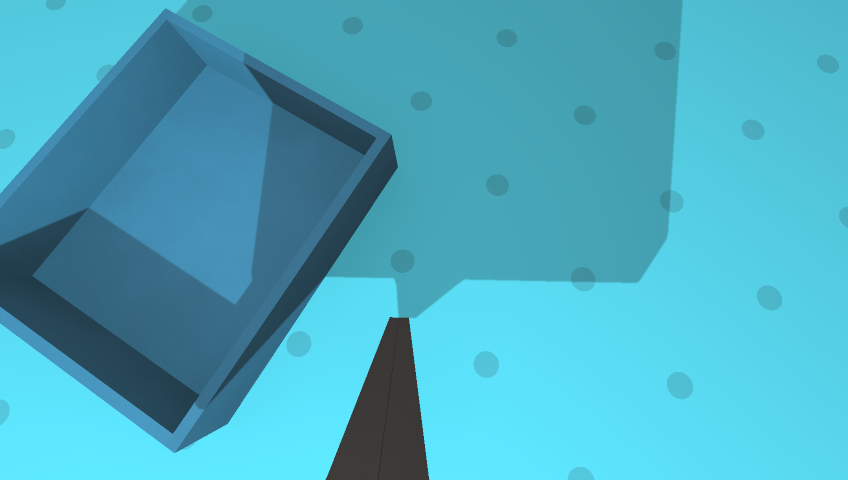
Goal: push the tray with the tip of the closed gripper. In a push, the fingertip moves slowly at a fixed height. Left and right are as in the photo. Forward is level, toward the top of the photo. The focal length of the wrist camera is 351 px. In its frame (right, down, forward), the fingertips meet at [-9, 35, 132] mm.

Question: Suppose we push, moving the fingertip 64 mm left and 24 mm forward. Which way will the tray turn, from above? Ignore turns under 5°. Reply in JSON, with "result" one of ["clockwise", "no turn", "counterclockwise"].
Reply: {"result": "clockwise"}
